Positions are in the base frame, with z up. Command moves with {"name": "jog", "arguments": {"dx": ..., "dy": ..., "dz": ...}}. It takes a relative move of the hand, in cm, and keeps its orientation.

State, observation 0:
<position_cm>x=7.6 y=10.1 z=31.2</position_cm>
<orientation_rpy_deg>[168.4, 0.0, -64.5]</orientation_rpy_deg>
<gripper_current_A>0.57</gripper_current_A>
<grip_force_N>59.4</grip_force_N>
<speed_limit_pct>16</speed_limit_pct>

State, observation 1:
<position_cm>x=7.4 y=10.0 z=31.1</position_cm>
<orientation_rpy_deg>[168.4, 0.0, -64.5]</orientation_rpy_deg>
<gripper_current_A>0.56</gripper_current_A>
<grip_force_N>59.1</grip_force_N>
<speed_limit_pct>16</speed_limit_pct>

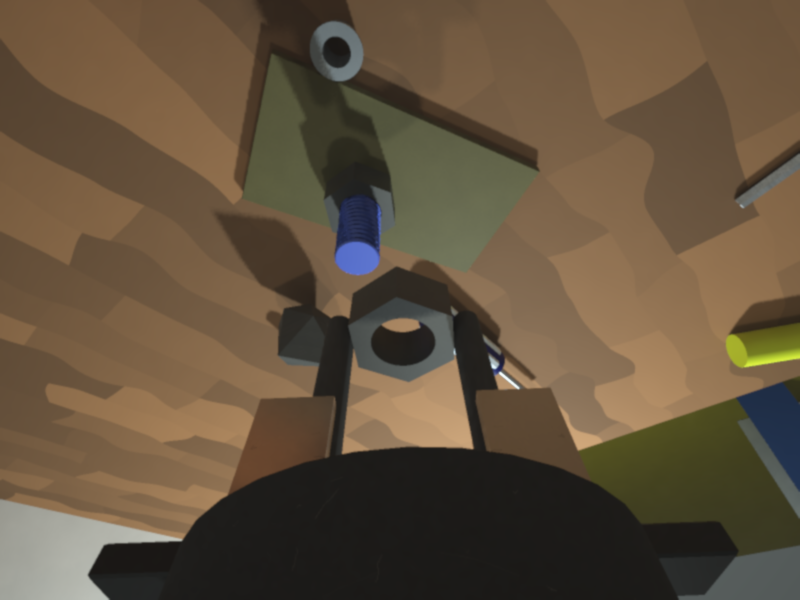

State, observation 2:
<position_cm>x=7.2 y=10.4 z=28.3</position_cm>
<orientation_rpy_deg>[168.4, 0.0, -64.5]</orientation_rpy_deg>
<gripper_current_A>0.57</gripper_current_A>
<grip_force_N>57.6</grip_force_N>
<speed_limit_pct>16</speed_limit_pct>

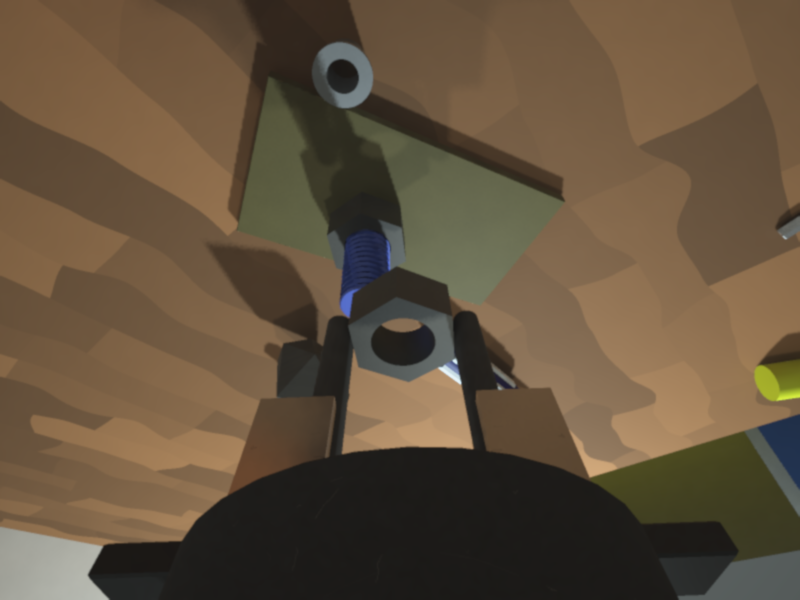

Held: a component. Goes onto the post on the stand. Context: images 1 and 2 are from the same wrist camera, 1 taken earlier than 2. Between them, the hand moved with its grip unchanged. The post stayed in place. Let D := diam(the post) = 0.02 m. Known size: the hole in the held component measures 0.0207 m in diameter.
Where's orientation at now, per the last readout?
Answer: [168.4, 0.0, -64.5]
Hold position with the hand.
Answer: {"name": "jog", "arguments": {"dx": 0.0, "dy": 0.0, "dz": 0.0}}
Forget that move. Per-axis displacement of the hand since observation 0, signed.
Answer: x=-0.4 y=0.3 z=-2.9
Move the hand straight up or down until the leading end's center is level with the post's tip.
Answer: {"name": "jog", "arguments": {"dx": 0.0, "dy": 0.0, "dz": -1.1}}
